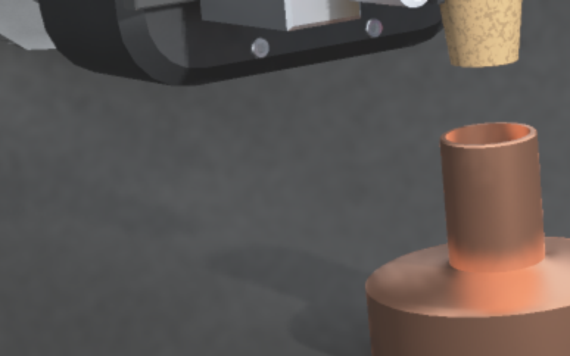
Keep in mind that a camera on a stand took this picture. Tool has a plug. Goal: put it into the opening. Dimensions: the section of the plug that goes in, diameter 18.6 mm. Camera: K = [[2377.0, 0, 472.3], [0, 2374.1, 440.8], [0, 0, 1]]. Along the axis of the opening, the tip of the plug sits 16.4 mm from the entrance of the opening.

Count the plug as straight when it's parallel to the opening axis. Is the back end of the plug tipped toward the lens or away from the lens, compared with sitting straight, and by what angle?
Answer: Away from the lens, 3°

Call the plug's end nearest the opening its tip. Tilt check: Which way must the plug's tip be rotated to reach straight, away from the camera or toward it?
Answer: The tip must be rotated 3° away from the camera.

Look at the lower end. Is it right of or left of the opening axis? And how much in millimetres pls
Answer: 0 mm

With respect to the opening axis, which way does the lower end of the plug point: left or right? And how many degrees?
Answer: left, 1°

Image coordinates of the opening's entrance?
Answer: (488, 133)

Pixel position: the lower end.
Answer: (484, 61)

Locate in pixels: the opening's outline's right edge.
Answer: (530, 130)

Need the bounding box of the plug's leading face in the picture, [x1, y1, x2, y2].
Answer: [450, 55, 518, 66]

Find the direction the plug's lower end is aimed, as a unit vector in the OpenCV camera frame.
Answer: [0.06, 0.95, 0.31]

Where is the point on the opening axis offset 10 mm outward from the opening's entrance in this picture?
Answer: (485, 90)

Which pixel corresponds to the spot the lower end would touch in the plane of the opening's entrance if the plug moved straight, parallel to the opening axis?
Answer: (489, 132)
